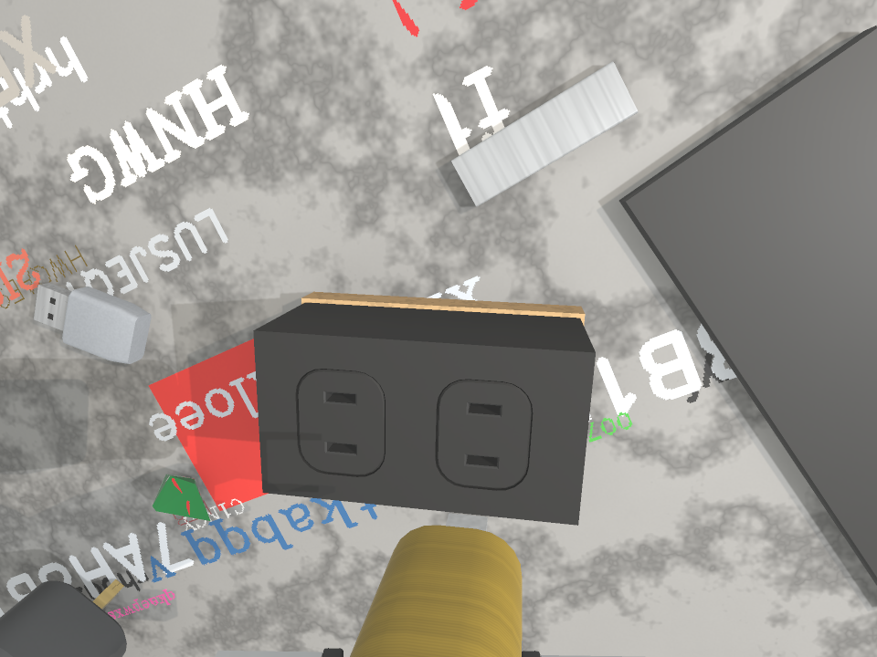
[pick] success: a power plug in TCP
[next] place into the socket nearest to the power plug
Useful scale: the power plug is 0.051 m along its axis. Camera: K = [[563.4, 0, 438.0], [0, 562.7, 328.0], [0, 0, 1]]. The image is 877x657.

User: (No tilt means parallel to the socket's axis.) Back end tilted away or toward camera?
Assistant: toward

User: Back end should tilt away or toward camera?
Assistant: away

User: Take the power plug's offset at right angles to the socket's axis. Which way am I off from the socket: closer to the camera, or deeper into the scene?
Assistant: Deeper into the scene.
